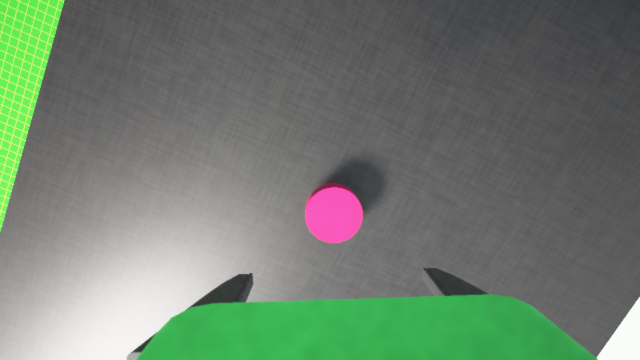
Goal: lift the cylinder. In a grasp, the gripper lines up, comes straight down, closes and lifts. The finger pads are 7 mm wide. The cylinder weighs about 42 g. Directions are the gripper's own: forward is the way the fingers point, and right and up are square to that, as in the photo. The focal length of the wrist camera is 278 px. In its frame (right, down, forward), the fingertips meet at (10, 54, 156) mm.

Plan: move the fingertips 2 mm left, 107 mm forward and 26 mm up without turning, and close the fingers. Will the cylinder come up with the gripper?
No
